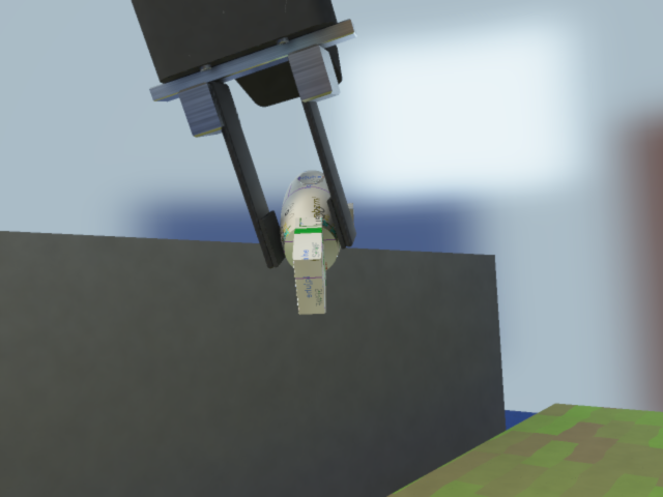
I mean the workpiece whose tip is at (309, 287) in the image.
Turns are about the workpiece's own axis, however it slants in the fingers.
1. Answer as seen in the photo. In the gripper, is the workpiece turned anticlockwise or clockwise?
clockwise
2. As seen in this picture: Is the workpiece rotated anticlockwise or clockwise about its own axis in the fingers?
clockwise
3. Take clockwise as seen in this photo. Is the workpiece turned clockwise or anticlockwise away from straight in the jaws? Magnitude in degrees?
clockwise, 16°
